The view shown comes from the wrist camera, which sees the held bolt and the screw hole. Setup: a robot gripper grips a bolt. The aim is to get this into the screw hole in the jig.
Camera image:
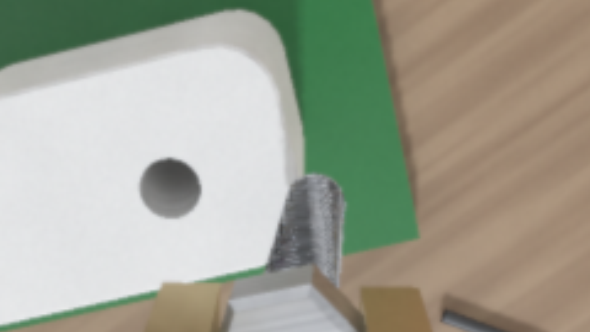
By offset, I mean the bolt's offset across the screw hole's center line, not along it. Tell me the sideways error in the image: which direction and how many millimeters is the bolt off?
Right, 24 mm
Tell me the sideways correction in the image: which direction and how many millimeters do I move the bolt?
Left, 24 mm
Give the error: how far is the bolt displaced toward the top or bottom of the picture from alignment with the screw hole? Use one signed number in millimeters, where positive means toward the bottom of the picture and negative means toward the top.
+1 mm
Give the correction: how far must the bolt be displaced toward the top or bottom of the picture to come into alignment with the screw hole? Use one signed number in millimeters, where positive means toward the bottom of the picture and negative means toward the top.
-1 mm
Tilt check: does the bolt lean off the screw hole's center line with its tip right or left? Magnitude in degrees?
Right, 4°
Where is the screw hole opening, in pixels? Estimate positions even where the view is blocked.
(170, 188)
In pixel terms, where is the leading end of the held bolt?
(315, 202)
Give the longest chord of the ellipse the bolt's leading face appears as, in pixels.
59 px
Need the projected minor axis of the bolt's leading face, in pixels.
57 px
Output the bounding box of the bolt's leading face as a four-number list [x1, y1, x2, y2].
[286, 173, 344, 230]
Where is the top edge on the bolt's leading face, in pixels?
(315, 173)
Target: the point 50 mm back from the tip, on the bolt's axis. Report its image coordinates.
(295, 311)
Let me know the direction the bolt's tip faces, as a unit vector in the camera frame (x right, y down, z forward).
[0.08, -0.37, 0.92]
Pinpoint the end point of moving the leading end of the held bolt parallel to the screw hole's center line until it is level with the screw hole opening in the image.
(315, 198)
